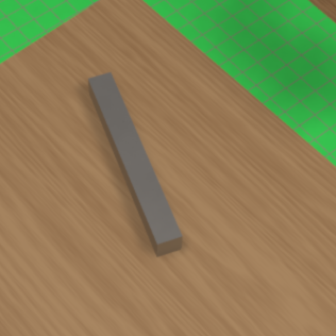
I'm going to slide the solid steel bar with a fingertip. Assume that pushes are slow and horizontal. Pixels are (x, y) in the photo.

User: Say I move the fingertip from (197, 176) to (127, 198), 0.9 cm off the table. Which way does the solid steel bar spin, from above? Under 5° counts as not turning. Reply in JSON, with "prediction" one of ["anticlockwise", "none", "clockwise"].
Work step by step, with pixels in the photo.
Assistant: In the photo, it goes mostly left.
The center of mass is at (132, 160).
The push's line passes below the center of mass.
Pushing left, below the center of mass, turns it clockwise.
Answer: {"prediction": "clockwise"}
